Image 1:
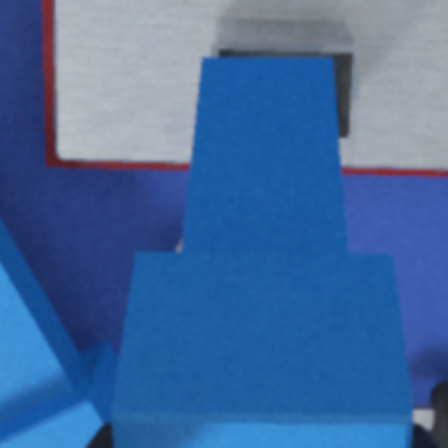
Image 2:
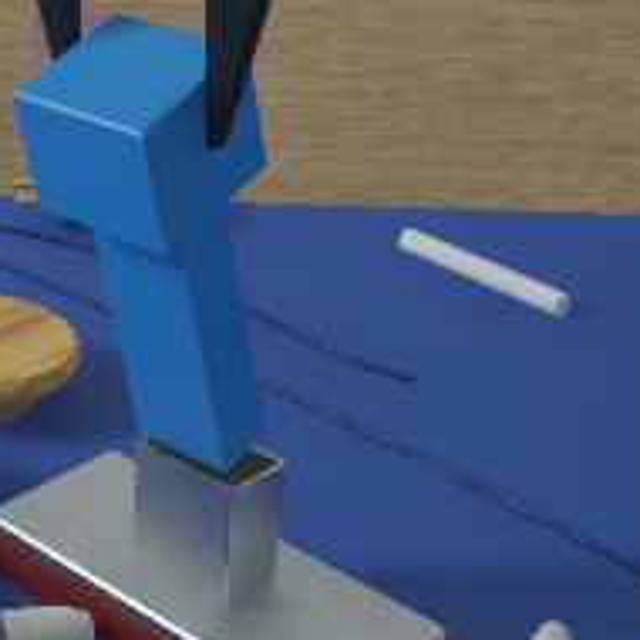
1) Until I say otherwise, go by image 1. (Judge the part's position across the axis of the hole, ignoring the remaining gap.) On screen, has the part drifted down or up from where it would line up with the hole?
Up
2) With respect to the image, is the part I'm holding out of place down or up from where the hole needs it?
up
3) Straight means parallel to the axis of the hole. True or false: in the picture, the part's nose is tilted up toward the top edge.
True
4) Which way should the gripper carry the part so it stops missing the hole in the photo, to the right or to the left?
It should carry it to the right.
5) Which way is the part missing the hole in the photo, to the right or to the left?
It's missing it to the left.
